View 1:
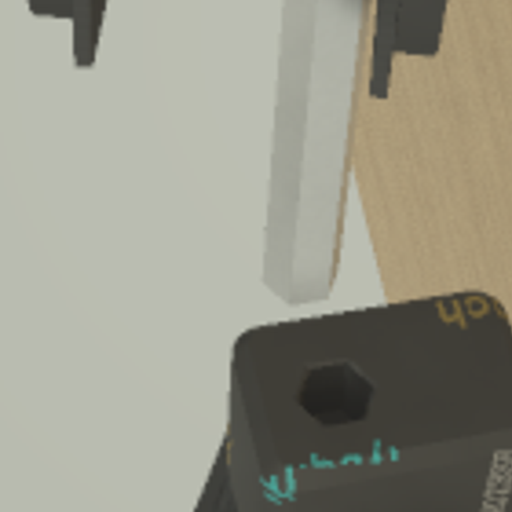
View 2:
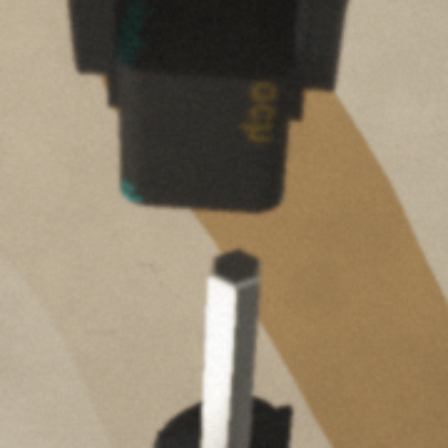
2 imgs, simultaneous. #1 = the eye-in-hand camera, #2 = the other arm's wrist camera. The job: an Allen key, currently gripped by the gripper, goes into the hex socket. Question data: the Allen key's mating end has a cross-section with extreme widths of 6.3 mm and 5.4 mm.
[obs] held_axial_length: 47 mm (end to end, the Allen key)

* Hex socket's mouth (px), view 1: (335, 391)
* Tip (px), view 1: (300, 278)
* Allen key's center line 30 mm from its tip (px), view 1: (325, 19)
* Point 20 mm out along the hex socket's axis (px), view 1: (354, 245)
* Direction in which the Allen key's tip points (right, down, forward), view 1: [-0.11, 0.68, 0.73]
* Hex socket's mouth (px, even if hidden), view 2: (201, 169)
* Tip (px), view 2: (236, 266)
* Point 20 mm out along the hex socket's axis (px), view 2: (197, 303)
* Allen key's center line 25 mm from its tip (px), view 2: (228, 416)
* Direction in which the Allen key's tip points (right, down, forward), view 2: [0.09, -0.78, -0.62]
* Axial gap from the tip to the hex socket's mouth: 11.0 mm
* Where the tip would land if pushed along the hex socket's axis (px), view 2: (240, 190)
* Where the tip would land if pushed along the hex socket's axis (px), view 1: (292, 355)
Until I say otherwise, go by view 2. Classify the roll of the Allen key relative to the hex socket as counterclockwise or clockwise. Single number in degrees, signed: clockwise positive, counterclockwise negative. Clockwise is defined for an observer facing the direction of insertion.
0
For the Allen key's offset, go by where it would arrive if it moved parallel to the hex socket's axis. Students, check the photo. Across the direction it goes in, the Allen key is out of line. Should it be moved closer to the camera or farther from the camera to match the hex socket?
Farther
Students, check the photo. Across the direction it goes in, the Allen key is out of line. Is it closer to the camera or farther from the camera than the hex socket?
Closer
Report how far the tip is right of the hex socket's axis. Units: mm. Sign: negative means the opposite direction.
+4.1
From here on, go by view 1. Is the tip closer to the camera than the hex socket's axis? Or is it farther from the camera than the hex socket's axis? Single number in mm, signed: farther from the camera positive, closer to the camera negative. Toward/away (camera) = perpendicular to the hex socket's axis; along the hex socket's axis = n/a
+3.1
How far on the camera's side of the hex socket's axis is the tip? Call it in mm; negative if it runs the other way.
-3.1
